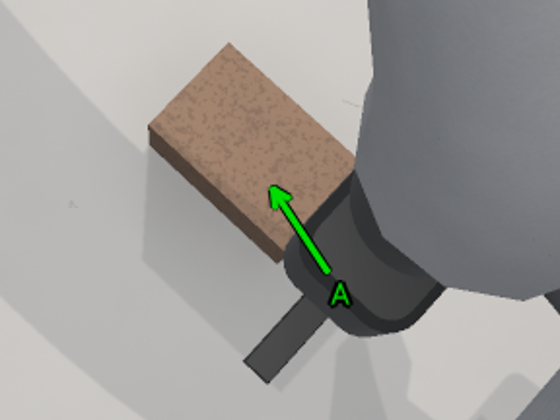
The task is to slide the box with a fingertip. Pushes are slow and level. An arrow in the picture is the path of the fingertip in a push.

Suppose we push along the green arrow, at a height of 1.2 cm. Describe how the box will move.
It slides along with almost no turn.
